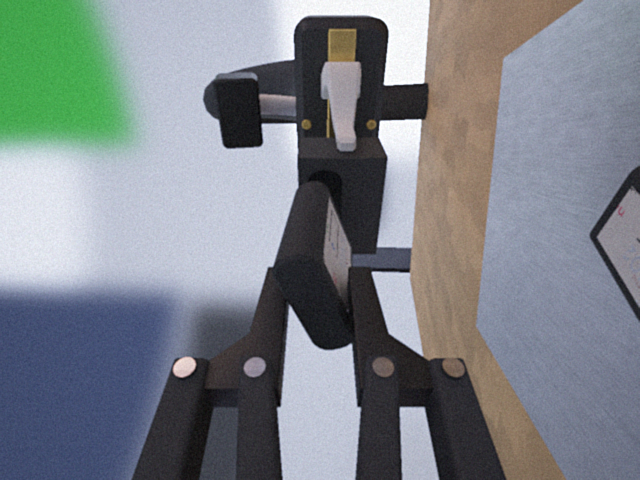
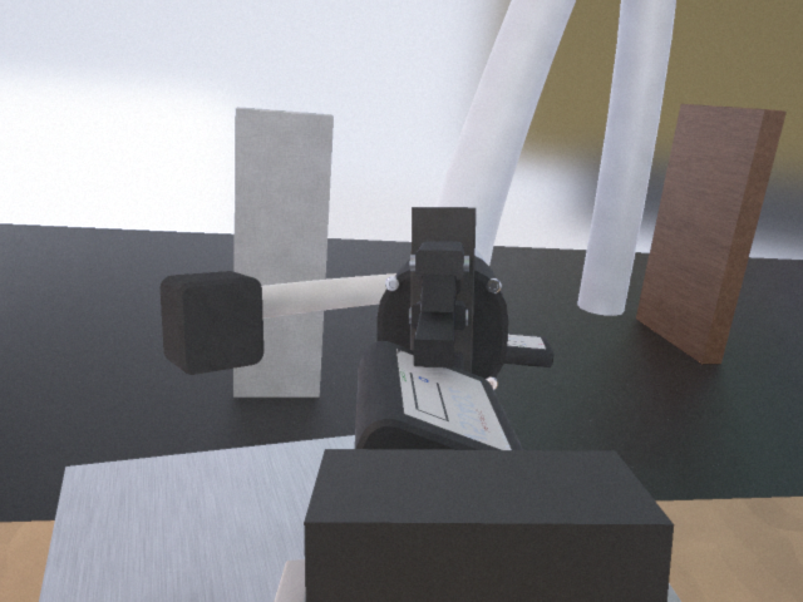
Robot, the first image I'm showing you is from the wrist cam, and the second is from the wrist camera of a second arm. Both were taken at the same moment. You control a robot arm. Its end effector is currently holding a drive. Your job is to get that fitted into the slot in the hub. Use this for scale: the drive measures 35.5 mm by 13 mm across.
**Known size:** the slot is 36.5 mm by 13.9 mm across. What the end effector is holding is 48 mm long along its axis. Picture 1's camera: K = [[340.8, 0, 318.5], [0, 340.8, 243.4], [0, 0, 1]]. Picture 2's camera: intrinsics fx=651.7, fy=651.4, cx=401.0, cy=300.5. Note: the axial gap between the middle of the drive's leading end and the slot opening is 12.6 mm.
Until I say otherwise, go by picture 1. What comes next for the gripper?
Tilt the drive's tail end 4° right and 3° to the far side, pivoting on its leading end. Twist it 22° clockwise, as seen from its tail end. Shift the drive 2.3 mm to the far side. Then guide it straight in.

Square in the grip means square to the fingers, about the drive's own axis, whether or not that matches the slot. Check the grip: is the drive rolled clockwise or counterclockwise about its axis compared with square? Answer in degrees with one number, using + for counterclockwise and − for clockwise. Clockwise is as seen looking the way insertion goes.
22

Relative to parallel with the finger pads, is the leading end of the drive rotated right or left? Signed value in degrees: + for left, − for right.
-4

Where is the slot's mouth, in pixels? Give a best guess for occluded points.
[324, 210]

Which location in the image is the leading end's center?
[324, 222]

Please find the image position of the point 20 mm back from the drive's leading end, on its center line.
[321, 251]

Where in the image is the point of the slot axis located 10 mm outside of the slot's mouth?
[324, 223]

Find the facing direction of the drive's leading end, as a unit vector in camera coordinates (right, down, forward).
[0.07, -0.54, 0.84]

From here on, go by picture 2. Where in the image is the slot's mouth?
[468, 511]

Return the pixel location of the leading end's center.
[448, 476]

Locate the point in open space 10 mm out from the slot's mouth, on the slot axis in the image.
[462, 483]

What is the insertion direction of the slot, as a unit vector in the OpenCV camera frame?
[0.00, 0.18, -0.98]

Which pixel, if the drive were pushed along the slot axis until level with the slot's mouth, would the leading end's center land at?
[454, 510]

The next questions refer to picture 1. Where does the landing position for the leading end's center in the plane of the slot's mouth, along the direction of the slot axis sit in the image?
[324, 206]
